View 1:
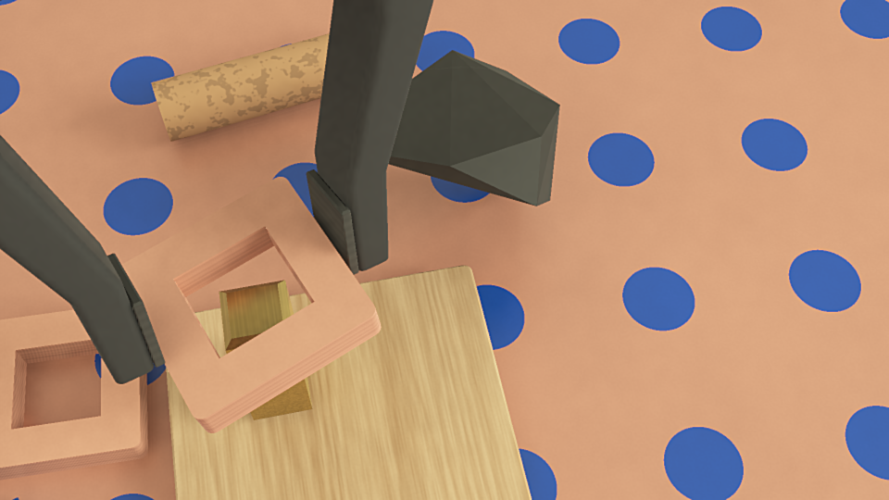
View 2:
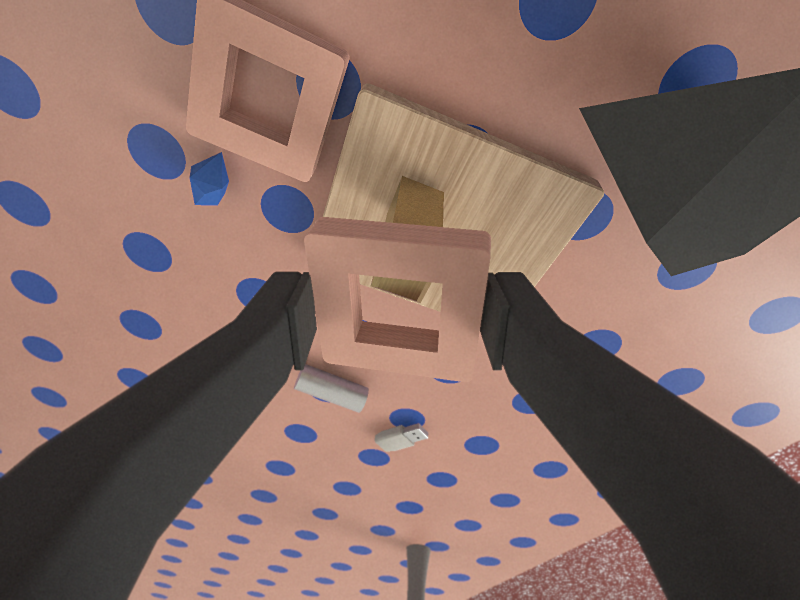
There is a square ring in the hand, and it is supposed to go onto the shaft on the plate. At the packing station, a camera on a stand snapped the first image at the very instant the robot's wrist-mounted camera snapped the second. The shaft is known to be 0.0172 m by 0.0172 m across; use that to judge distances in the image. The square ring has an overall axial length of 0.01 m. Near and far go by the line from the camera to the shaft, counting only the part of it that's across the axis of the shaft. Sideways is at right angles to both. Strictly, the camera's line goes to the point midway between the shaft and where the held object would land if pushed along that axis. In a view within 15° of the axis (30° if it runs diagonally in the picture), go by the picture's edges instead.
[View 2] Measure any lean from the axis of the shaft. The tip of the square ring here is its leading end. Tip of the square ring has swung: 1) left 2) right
2
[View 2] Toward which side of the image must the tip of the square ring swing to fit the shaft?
Left
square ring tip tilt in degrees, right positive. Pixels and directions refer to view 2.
5.6
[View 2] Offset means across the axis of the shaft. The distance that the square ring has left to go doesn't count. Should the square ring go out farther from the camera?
No
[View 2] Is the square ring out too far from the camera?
Yes
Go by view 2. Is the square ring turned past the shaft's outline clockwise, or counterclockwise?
counterclockwise
